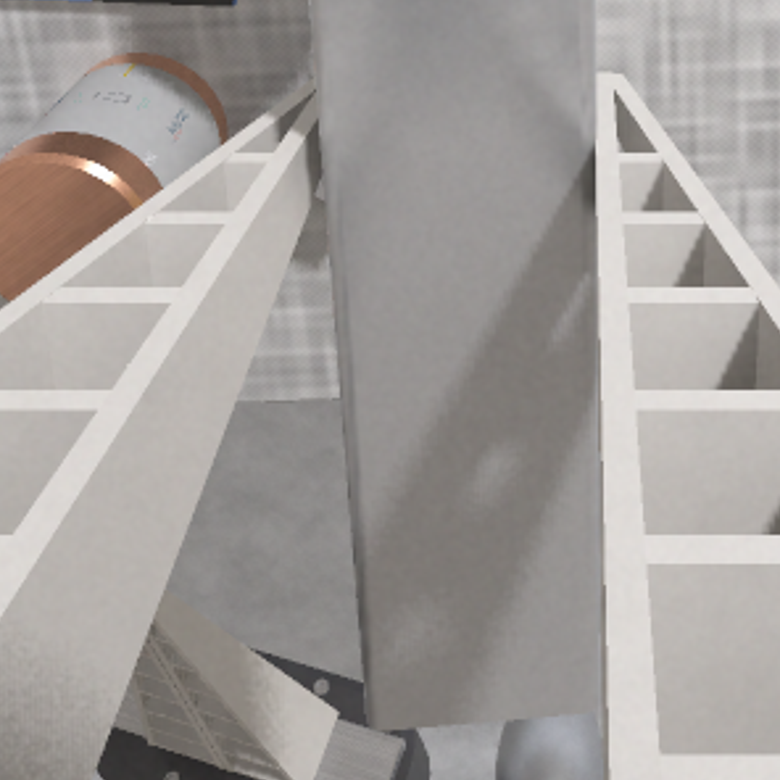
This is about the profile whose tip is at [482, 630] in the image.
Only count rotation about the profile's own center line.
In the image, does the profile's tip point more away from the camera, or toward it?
Away
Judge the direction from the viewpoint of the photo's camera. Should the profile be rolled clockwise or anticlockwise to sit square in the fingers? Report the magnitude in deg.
Clockwise, 5 degrees
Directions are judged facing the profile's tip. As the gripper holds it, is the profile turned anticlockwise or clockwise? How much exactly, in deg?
Clockwise, 5 degrees
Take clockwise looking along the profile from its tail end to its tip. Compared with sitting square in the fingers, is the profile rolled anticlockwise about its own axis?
Yes
